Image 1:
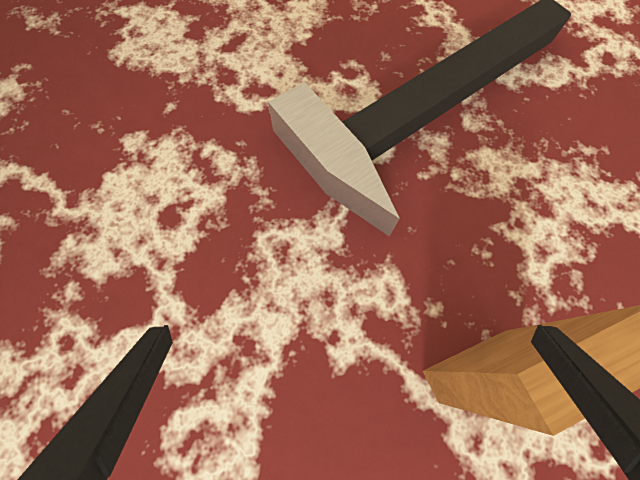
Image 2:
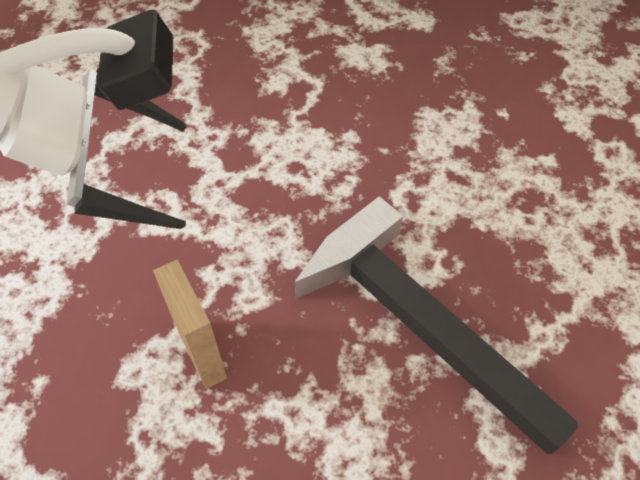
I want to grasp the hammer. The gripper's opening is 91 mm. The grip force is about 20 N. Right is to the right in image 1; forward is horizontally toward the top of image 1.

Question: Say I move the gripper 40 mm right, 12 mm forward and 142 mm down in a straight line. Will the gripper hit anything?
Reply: Yes.
